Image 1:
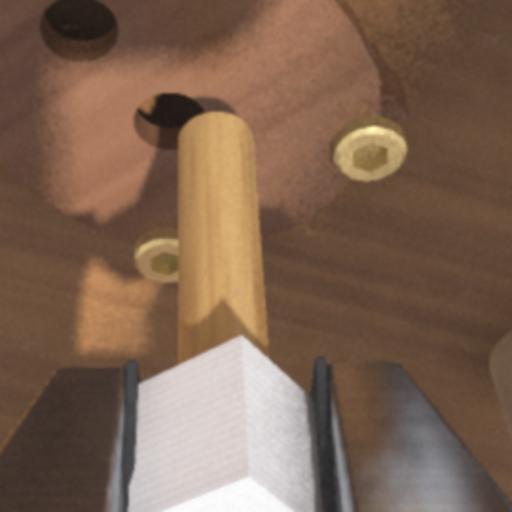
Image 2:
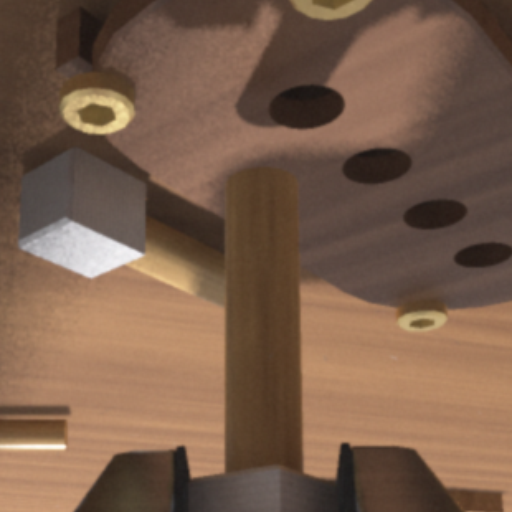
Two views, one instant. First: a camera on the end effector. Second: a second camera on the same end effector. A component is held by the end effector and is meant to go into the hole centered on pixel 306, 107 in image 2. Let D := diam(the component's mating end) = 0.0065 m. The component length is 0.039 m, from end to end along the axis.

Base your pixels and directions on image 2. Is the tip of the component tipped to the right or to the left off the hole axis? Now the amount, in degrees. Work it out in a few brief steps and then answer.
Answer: Tip at [261, 185]
20 mm back along its center line: [263, 397]
If it were straight, that would be at [266, 395]
The difference has a component of 3.2 px to the left
At about 11.86 px/mm, that's 3.2 / 11.86 = 0.3 mm
Its tail end leans asin(0.3 / 20) = 1° that way, so its tip points to the right
Answer: 1° right
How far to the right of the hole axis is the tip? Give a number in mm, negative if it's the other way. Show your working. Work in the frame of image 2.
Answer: Tip at [261, 185], hole at [306, 107]
Gap along the axis ≈ 6.1 mm
Pushed straight in, it lands at [260, 126]
Its miss has a component of 47.2 px to the left
Scale that way ≈ 11.1 px/mm
Offset = 47.2 / 11.1 = 4.3 mm
Answer: -4.3
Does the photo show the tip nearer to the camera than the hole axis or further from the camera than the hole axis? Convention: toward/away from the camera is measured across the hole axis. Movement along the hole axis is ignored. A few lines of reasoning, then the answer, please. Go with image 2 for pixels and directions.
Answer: Image 2: tip at [261, 185], hole at [306, 107]
Image 1: tip at [215, 142], hole at [170, 121]
Let g be the gap along the axis, d the offset away from image 2's camera, and s the offset to the right in image 2
s ≈ -4.2 mm
In image 2 it looks 6.4 mm out along the axis: 0.83 g + 0.56 d + 0.02 s = 6.4
In image 1 it looks 1.7 mm out along the axis: 0.64 g - 0.76 d + 0.08 s = 1.7
Solving: g = 6.1 mm, d = 2.5 mm
Answer: further
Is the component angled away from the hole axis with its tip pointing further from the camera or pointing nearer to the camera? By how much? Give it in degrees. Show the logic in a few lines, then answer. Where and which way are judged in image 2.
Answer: Tip at [261, 185]
20 mm back along its center line: [263, 397]
If it were straight, that would be at [266, 395]
The difference has a component of 1.3 px further from the camera
At about 3.63 px/mm, that's 1.3 / 3.63 = 0.4 mm
Its tail end leans asin(0.4 / 20) = 1° that way, so its tip points nearer to the camera
Answer: 1° nearer
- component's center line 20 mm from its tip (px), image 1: [222, 314]
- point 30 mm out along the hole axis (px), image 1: [164, 380]
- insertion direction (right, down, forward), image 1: [0.04, -0.76, 0.65]
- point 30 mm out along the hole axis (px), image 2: [319, 430]
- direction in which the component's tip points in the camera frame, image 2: [0.02, -0.96, 0.28]
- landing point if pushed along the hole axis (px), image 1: [214, 97]
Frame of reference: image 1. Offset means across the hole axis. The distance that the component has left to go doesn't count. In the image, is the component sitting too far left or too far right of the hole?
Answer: Right
